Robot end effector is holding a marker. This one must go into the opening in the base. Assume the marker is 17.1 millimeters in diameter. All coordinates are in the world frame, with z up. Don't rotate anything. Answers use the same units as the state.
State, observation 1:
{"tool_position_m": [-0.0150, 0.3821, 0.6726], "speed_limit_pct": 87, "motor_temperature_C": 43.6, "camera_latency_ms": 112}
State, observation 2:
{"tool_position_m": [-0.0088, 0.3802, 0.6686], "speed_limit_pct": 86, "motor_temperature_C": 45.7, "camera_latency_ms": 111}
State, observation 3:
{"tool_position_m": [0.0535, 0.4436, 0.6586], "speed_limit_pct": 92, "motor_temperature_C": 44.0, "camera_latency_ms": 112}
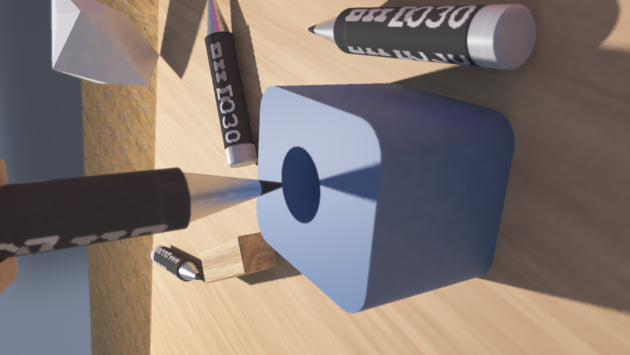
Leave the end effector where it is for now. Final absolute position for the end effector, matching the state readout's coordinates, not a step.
[0.0535, 0.4436, 0.6586]
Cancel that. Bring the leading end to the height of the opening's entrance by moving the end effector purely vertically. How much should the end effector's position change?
[0.0000, 0.0000, -0.0076]
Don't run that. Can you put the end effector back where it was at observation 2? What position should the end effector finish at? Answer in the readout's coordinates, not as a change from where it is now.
[-0.0088, 0.3802, 0.6686]
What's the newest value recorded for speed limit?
92%
